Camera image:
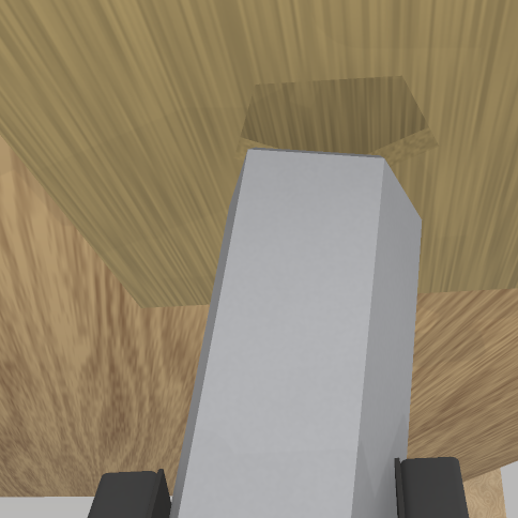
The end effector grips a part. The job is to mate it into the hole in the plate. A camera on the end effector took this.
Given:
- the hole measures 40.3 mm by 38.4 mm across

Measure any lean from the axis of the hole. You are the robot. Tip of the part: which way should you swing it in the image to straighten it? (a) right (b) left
b
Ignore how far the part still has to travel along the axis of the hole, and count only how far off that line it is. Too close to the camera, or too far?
Too close.
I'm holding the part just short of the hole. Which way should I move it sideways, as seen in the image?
Right.
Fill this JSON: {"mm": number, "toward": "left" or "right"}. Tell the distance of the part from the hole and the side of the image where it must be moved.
{"mm": 2, "toward": "right"}
